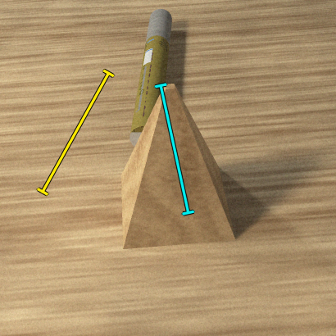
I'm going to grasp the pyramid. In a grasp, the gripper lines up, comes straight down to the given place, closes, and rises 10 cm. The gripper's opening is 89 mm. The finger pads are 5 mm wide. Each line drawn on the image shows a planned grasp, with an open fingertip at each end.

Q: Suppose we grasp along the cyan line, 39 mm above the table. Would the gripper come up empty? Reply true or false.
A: false
